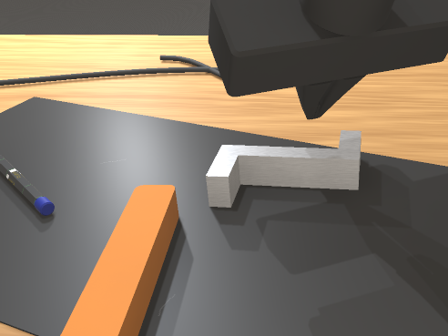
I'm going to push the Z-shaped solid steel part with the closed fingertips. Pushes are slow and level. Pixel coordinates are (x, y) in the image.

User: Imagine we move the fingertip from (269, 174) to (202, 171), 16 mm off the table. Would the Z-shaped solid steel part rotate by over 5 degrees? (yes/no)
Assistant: yes
